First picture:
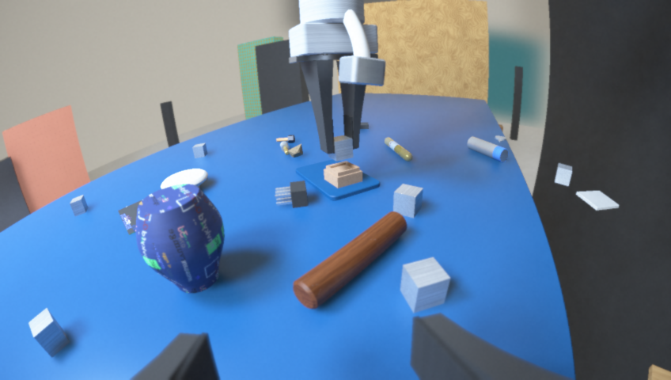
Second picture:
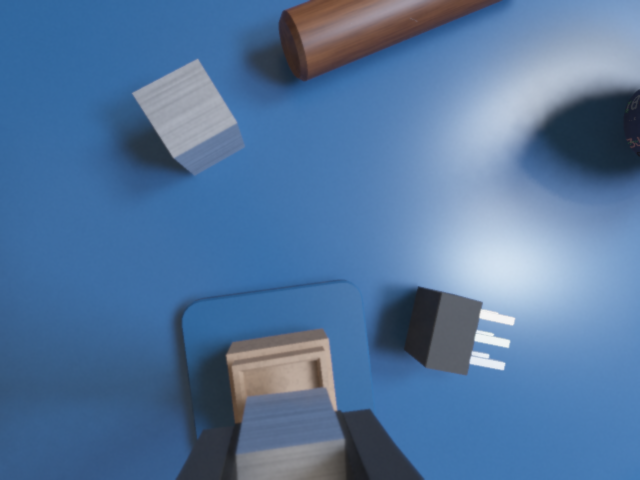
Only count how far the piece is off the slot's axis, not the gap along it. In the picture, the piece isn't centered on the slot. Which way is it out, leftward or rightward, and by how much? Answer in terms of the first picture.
Leftward, 1.4 mm

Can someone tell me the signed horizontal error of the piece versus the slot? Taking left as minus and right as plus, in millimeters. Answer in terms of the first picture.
-1.4 mm

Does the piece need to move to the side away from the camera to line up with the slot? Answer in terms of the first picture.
No

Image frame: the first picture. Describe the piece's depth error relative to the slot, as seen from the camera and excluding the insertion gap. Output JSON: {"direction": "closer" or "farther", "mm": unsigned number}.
{"direction": "farther", "mm": 0.9}

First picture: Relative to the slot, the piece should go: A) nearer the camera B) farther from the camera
A
